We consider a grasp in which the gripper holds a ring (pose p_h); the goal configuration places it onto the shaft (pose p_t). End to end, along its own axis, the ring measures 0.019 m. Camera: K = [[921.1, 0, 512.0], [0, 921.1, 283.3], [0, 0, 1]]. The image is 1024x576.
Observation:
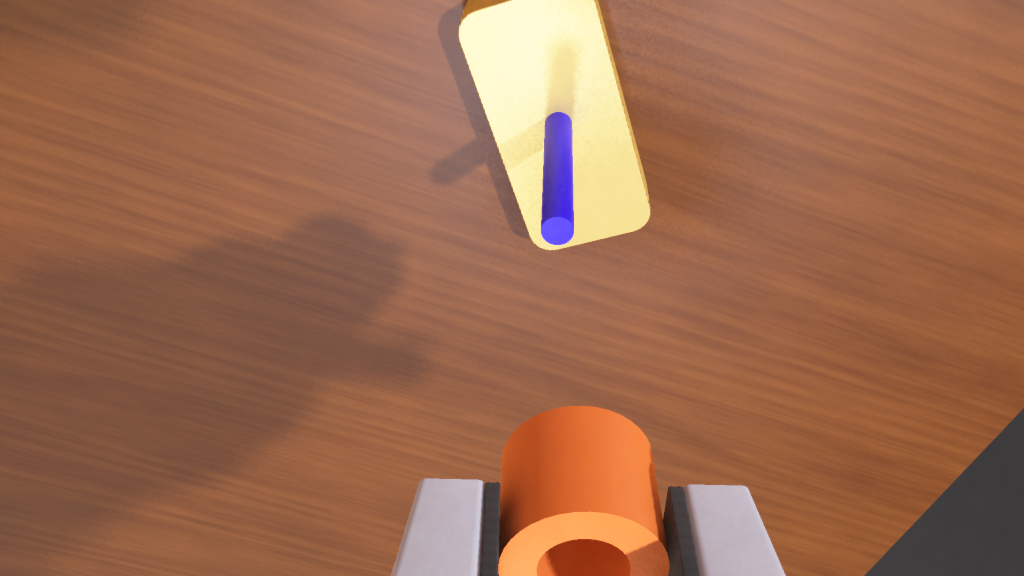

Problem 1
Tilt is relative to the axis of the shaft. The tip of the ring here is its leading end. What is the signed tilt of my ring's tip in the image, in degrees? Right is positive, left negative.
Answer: -2°
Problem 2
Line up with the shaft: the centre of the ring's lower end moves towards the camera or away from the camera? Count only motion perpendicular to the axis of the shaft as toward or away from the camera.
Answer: towards
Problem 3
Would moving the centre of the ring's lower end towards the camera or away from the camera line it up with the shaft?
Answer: towards
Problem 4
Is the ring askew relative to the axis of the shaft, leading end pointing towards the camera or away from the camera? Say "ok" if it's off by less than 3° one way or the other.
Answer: ok
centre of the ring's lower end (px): [576, 460]
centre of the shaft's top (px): [557, 231]
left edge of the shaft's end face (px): [540, 231]
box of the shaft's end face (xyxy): [540, 217, 574, 245]
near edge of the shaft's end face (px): [557, 216]
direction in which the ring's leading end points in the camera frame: [0.01, -0.56, 0.83]
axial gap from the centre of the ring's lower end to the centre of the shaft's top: 60.0 mm
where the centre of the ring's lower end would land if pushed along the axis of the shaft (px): [573, 234]
